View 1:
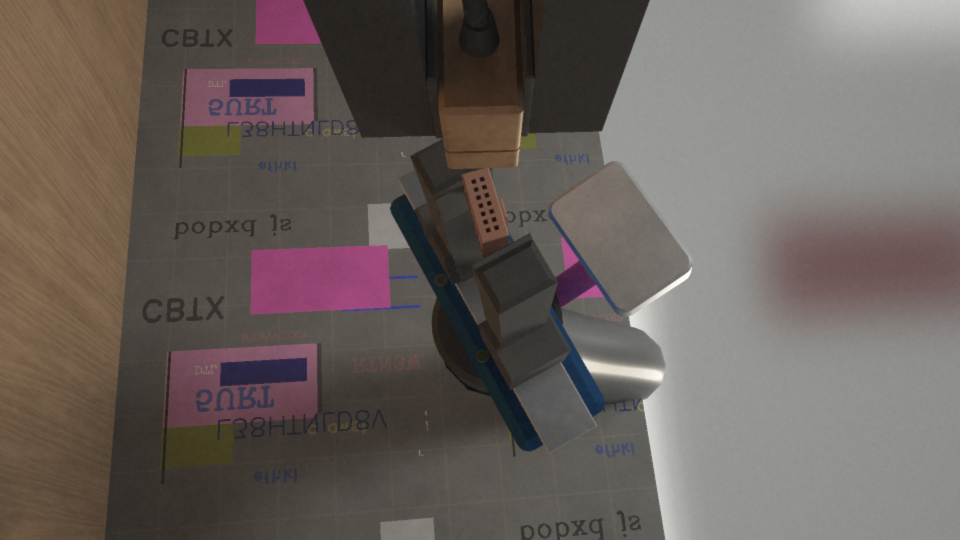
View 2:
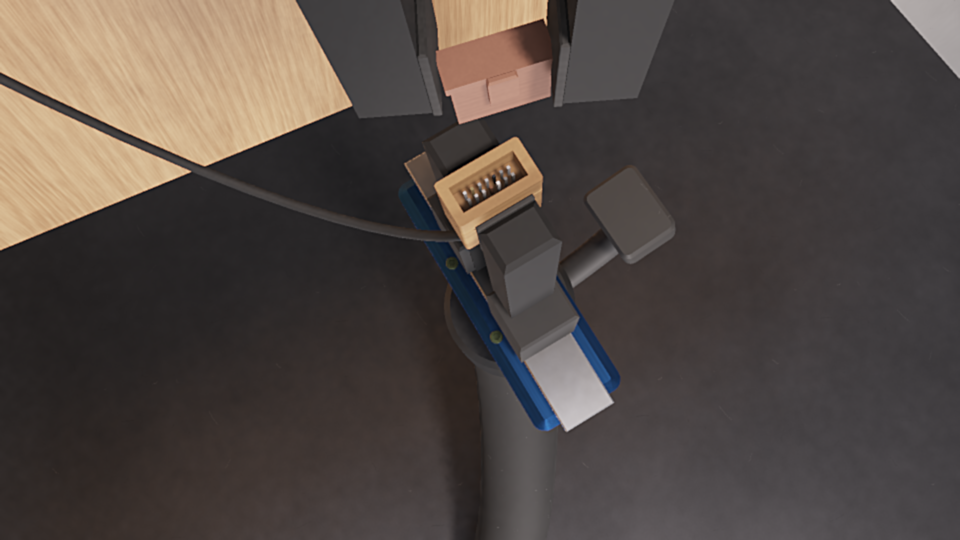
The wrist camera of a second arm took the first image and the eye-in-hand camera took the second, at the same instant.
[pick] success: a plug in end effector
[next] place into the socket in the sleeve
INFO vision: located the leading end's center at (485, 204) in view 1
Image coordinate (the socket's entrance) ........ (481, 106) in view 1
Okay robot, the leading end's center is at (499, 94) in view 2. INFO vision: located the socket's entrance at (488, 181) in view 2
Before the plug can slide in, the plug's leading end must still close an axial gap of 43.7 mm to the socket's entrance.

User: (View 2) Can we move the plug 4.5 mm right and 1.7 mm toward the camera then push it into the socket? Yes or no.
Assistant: No. That move goes the wrong way. Tilt the plug's tail end 2.0° away from the camera, pivoting on its leading end. Twist it 14.4° counterclockwise, as seen from its tail end. Shift the plug 4.5 mm left and 1.7 mm toward the camera. Then slide it straight in.
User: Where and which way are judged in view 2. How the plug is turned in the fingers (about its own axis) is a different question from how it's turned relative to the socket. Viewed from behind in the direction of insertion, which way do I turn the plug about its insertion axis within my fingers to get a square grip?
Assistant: Clockwise
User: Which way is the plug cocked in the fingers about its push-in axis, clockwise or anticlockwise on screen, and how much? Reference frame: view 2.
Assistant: anticlockwise, 12.9°
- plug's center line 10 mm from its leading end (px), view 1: (486, 215)
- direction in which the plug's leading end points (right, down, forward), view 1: [-0.03, -0.18, -0.98]
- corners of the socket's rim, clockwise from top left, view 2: (448, 188), (512, 150), (528, 174), (463, 213)
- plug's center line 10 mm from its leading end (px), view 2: (496, 71)
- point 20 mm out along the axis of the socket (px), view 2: (483, 151)
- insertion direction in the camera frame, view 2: [0.05, 0.20, 0.98]
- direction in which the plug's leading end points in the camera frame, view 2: [0.06, 0.17, 0.98]
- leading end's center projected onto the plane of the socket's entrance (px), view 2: (506, 172)
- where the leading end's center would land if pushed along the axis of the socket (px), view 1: (483, 132)
